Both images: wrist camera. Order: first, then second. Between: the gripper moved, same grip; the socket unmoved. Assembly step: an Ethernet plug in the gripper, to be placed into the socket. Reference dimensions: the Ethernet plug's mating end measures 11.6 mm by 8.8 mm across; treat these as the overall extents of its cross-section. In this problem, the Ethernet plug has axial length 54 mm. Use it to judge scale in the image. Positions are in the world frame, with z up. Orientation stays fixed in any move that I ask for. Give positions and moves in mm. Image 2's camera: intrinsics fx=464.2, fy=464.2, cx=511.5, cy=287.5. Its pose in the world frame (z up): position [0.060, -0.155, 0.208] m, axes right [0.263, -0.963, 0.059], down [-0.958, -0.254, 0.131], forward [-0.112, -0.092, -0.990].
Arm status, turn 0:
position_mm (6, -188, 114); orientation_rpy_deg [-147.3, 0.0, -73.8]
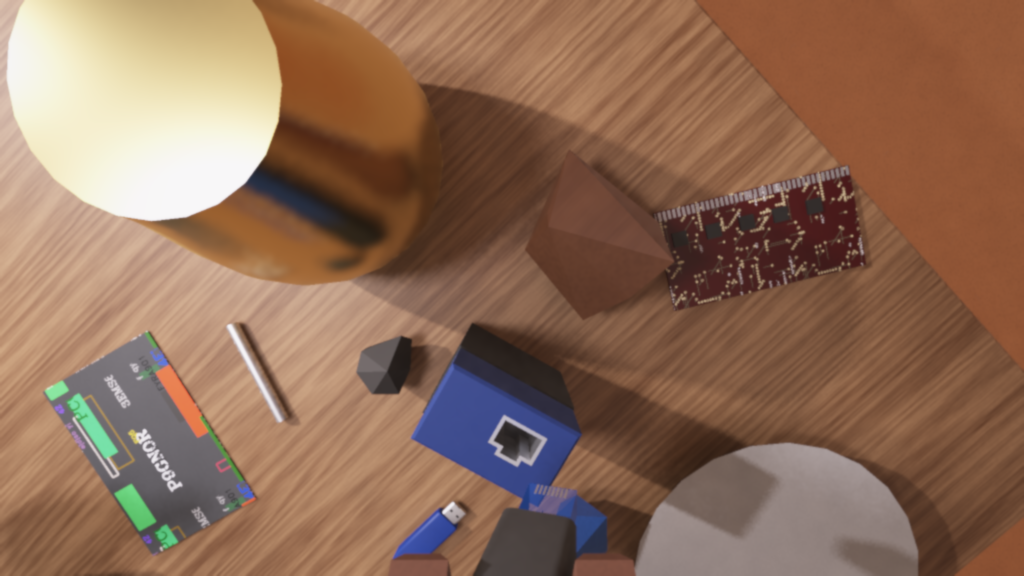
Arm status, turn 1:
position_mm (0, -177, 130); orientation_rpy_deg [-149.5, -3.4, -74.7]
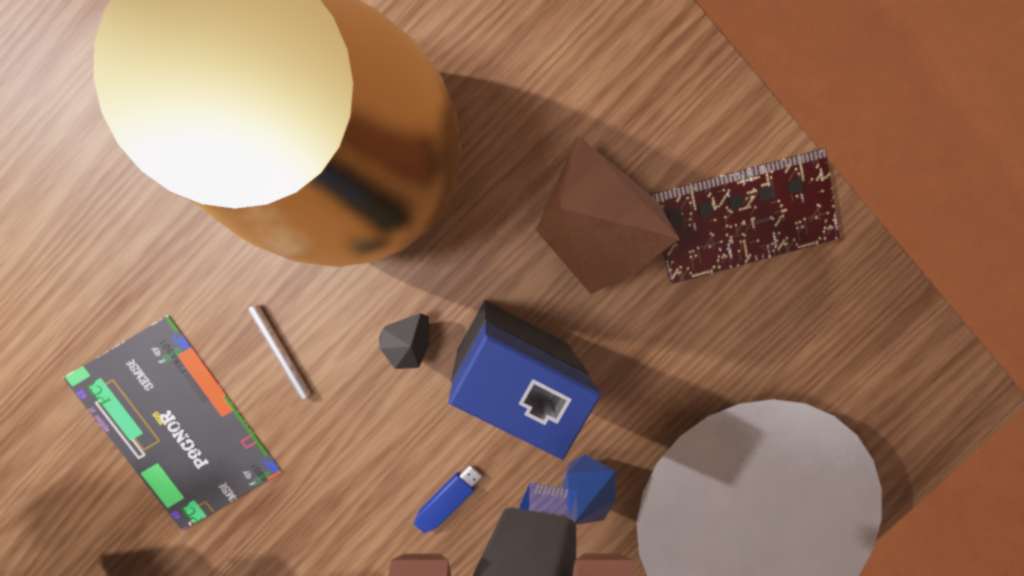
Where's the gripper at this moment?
(0, -177, 130)

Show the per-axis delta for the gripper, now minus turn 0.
(-6, 11, 16)

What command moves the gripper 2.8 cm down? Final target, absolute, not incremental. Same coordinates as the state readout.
(0, -177, 102)
